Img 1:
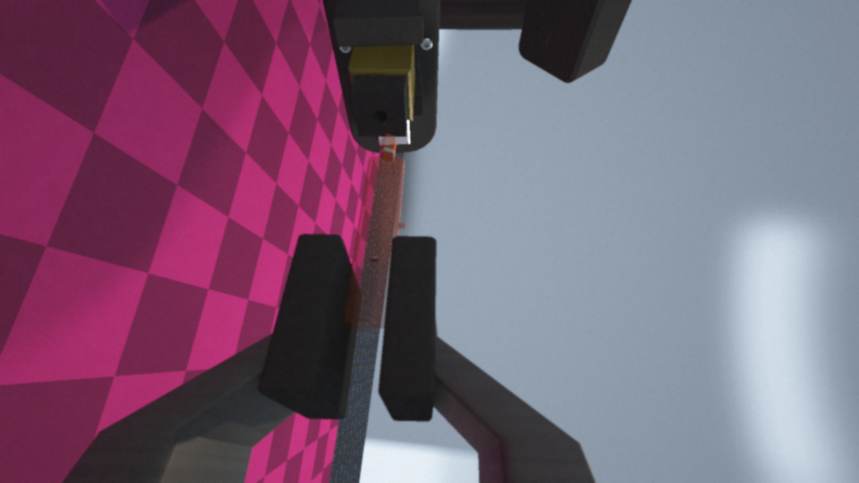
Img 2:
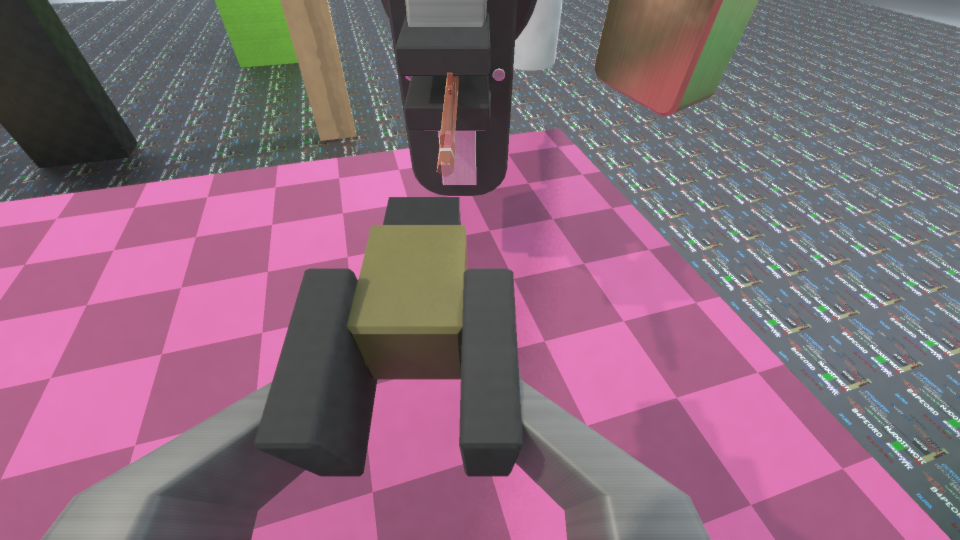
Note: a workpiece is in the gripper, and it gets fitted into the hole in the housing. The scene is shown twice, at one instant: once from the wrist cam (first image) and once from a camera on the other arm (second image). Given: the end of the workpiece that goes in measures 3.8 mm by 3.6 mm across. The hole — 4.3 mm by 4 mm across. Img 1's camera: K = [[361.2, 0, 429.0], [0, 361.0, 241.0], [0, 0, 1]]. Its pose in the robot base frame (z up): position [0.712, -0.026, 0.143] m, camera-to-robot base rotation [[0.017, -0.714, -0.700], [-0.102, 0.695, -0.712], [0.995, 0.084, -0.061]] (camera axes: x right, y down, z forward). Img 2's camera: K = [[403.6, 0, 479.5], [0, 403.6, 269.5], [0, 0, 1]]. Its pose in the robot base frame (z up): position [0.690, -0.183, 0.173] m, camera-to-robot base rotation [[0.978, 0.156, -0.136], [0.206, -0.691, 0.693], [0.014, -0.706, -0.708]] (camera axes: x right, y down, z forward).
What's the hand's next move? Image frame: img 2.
Shift the workpiece 2 mm to the left and 4 mm away from the viewer. Then push it straight in.
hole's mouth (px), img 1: [380, 116]
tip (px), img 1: [389, 139]
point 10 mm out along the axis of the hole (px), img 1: [376, 141]
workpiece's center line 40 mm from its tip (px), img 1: [372, 282]
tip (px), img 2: [444, 170]
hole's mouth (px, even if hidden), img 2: [427, 222]
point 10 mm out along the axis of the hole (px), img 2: [431, 191]
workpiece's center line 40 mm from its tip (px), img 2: [452, 85]
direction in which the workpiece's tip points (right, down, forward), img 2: [0.00, 0.76, -0.64]
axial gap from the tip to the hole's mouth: 13 mm
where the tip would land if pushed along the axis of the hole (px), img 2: [441, 209]
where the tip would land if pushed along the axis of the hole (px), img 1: [392, 107]

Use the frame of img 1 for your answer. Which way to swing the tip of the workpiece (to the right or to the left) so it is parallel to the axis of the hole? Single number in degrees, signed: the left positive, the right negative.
1
